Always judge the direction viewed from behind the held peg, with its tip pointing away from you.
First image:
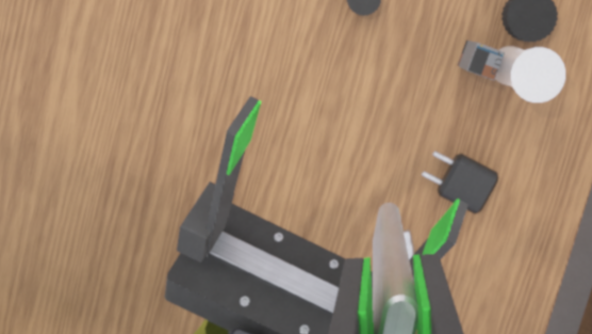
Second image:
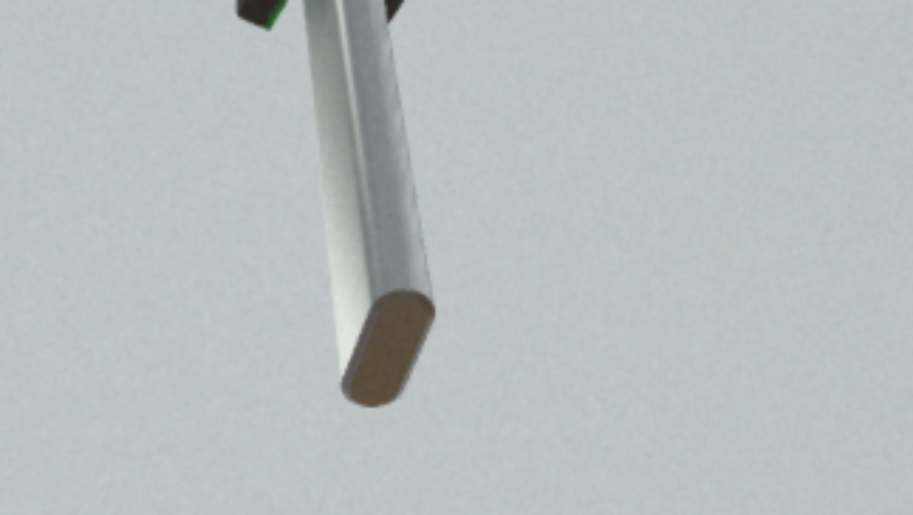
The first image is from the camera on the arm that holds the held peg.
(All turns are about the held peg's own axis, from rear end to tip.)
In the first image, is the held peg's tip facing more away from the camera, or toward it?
Away
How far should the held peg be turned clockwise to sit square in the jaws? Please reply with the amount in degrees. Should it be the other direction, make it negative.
-14
